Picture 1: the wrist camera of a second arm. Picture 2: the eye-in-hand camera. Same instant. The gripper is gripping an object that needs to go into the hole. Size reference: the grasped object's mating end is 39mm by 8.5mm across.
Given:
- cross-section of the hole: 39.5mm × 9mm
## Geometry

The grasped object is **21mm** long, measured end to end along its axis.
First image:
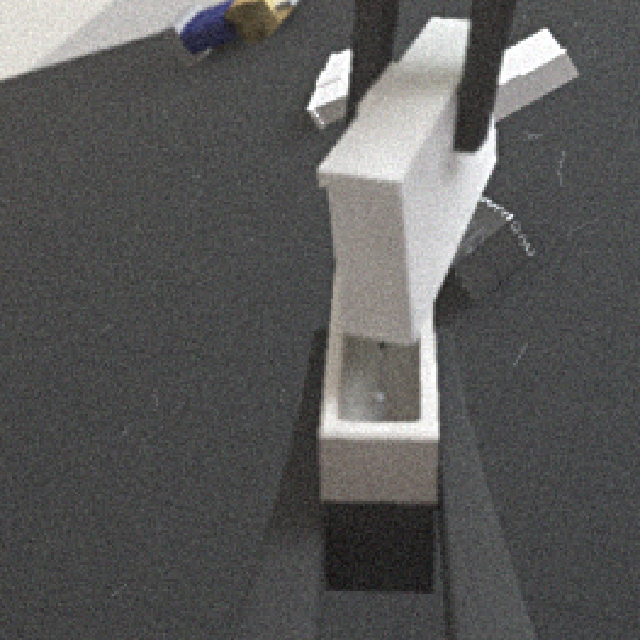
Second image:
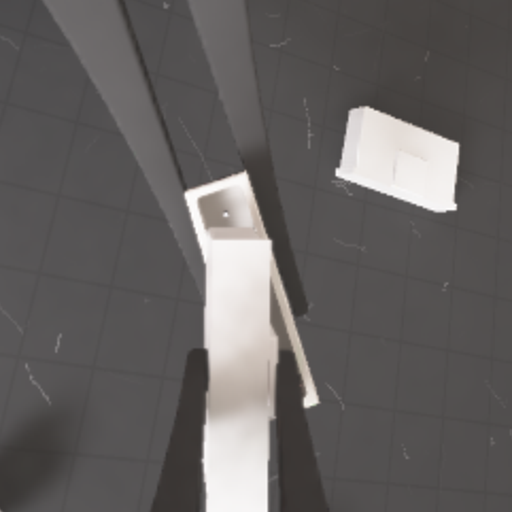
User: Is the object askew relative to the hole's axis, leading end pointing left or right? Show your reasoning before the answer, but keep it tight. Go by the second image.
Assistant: Leading end at (228, 340)
20 mm back along its center line: (238, 375)
If it were straight, that would be at (226, 370)
The difference has a component of 12.2 px right
At about 6.54 px/mm, that's 12.2 / 6.54 = 1.9 mm
Its tail end leans asin(1.9 / 20) = 5° that way, so its leading end points left
Answer: Left
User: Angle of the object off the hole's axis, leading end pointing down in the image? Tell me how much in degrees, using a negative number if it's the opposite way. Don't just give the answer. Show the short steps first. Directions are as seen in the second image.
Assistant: Leading end at (228, 340)
20 mm back along its center line: (238, 375)
If it were straight, that would be at (226, 370)
The difference has a component of 5.9 px down in the image
At about 6.97 px/mm, that's 5.9 / 6.97 = 0.8 mm
Its tail end leans asin(0.8 / 20) = 2° that way, so its leading end points up in the image
Answer: -2
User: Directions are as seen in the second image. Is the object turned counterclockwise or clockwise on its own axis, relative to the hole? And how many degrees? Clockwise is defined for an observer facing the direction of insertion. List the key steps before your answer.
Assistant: Across its leading end, its midline runs from (204, 340) to (252, 339)
Matched to the hole, that would run from (205, 348) to (251, 331)
So it's rolled about 19° clockwise
Answer: Clockwise, 19 degrees
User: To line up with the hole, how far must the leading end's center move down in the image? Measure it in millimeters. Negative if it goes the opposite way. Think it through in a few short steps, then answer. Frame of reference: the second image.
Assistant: Leading end at (228, 340), hole at (250, 295)
Gap along the axis ≈ 3.5 mm
Pushed straight in, it lands at (229, 335)
Its miss has a component of 40.1 px down in the image
Scale that way ≈ 5.77 px/mm
Offset = 40.1 / 5.77 = 6.9 mm
Answer: -6.9
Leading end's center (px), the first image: (429, 235)
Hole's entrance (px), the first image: (382, 286)
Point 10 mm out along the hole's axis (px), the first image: (382, 220)
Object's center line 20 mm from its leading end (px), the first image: (419, 94)
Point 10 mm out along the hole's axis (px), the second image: (251, 305)
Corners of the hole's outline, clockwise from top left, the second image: (194, 198), (240, 182), (308, 397), (260, 414)
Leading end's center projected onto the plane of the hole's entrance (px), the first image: (428, 257)
